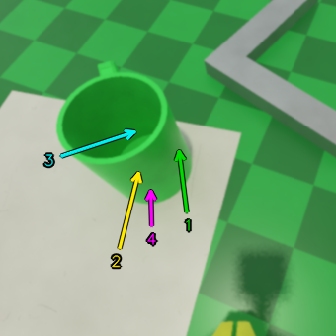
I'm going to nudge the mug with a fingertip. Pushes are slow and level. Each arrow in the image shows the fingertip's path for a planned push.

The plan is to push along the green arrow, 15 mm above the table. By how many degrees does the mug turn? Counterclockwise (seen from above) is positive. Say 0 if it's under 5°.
25
